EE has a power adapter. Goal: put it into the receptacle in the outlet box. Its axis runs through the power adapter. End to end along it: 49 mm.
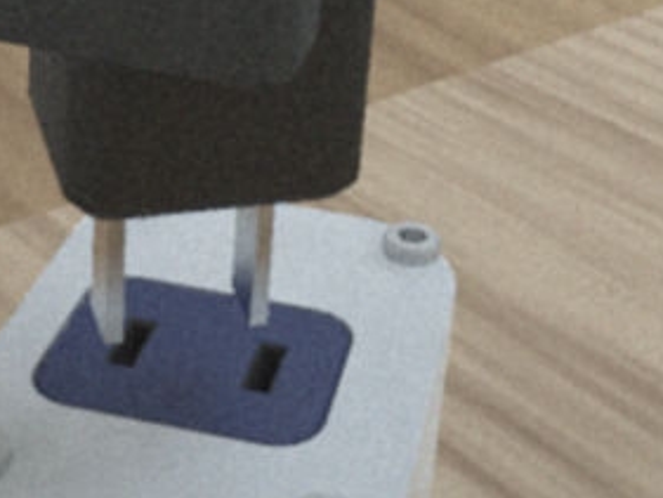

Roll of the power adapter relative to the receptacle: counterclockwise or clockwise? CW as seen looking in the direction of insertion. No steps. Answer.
counterclockwise
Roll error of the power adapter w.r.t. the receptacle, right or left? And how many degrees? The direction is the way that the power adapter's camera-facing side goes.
right, 30.4°
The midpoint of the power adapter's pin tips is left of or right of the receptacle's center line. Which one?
left
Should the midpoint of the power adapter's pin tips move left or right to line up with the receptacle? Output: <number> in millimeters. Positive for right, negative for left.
1.9
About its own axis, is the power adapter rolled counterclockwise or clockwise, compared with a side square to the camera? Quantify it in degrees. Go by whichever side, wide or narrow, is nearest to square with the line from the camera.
counterclockwise, 15.0°
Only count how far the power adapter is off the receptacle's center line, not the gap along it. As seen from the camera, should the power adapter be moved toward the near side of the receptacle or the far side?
far
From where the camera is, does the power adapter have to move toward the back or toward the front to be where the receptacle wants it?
back
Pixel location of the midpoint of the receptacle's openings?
[198, 354]
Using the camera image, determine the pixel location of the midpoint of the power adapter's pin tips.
[178, 317]
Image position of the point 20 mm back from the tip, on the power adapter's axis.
[188, 111]
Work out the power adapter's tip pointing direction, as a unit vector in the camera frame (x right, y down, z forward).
[-0.08, 0.93, 0.36]
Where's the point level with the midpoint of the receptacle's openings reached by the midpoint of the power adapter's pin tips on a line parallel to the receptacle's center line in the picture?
[175, 382]
